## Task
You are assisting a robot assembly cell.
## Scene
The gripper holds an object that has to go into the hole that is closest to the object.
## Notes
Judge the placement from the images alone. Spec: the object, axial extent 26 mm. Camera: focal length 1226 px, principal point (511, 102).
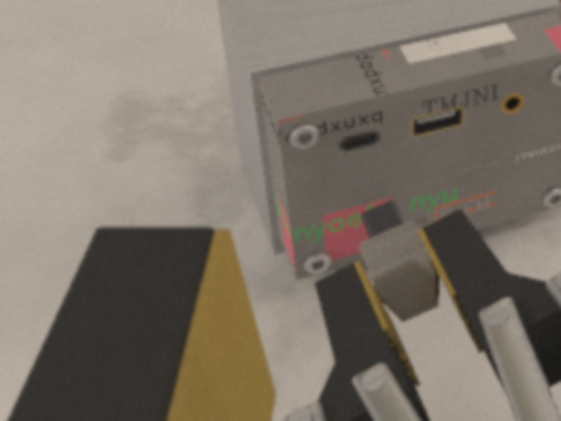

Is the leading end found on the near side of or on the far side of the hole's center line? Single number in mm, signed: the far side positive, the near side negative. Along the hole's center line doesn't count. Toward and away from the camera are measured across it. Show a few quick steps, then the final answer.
Leading end at (377, 207), hole at (359, 141)
Gap along the axis ≈ 25.6 mm
Pushed straight in, it lands at (343, 137)
Its miss has a component of 10.7 px to the near side
Scale that way ≈ 3.11 px/mm
Offset = 10.7 / 3.11 = 3.4 mm
Answer: -3.4
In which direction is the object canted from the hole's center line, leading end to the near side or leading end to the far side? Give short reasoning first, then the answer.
Leading end at (377, 207)
20 mm back along its center line: (409, 288)
If it were straight, that would be at (407, 270)
The difference has a component of 22.4 px to the far side
At about 3.07 px/mm, that's 22.4 / 3.07 = 7.3 mm
Its back end leans asin(7.3 / 20) = 21° that way, so its leading end points to the near side
Answer: Near side
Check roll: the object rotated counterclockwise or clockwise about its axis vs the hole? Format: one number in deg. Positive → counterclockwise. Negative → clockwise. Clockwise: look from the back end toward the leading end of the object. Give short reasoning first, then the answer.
Across its leading end, its midline runs from (360, 215) to (394, 200)
Matched to the hole, that would run from (360, 213) to (395, 202)
So it's rolled about 17° counterclockwise
Answer: 17
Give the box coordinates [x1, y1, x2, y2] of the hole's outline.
[342, 133, 377, 148]
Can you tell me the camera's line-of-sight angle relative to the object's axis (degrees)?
68°
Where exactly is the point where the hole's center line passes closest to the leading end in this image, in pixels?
(394, 211)
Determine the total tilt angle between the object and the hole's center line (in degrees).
22°
